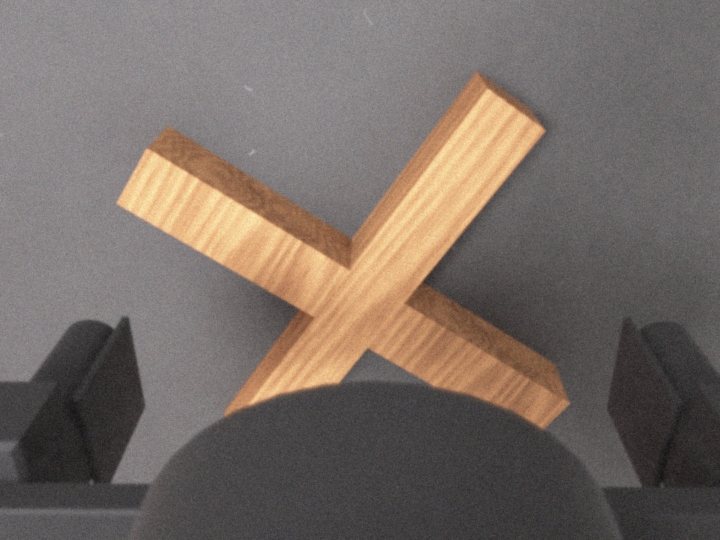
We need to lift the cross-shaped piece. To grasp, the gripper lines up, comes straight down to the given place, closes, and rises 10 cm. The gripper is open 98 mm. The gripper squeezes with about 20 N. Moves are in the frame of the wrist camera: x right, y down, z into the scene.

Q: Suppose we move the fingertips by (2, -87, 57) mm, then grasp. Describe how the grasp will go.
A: A finger catches its edge, and pushes it aside.
